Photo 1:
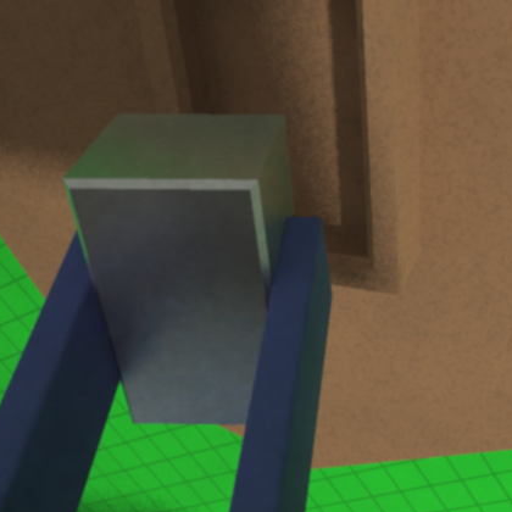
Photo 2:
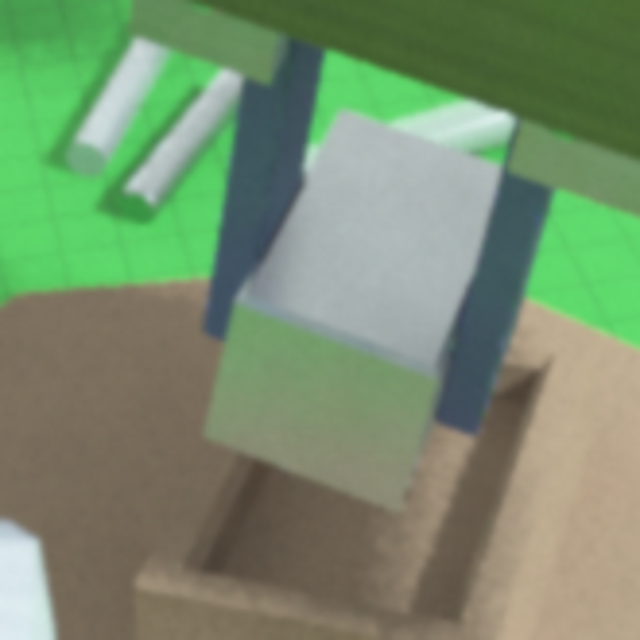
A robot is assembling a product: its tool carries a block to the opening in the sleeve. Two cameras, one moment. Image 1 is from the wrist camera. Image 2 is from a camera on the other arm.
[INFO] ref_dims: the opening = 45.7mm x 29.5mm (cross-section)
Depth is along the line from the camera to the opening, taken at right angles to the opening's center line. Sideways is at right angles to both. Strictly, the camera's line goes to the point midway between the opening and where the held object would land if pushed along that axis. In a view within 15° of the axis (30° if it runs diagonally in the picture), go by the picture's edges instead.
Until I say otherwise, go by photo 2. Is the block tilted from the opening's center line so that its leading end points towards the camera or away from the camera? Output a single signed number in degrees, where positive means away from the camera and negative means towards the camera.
4

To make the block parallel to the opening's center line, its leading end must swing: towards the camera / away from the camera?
Towards

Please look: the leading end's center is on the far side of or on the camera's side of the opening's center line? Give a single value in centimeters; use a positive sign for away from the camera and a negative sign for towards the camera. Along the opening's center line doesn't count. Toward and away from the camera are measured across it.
-0.8

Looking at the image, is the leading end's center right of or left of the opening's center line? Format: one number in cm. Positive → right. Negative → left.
-0.3

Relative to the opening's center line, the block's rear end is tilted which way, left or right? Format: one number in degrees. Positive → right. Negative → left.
14
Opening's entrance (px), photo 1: (272, 130)
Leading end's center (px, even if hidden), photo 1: (222, 235)
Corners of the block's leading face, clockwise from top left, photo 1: (126, 117), (280, 118), (303, 334), (175, 333)
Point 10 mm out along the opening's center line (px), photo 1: (244, 156)
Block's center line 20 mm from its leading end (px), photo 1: (188, 315)
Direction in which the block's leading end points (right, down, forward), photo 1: [0.02, -0.57, 0.82]
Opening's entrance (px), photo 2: (378, 454)
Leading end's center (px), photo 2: (349, 370)
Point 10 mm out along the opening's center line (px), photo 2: (375, 387)
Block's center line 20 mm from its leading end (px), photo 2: (386, 234)
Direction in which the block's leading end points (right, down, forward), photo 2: [-0.19, 0.87, 0.46]
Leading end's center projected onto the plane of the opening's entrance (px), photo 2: (354, 502)
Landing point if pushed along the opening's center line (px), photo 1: (275, 178)
